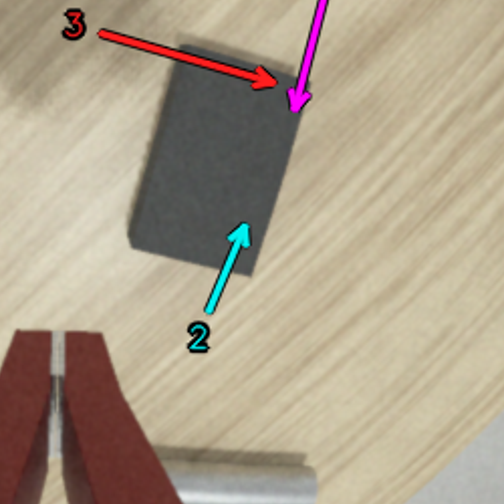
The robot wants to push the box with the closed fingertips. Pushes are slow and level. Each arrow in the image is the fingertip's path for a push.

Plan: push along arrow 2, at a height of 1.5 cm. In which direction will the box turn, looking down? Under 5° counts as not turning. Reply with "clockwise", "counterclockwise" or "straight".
counterclockwise

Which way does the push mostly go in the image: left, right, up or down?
up

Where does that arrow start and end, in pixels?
From [209, 310] to [244, 226]
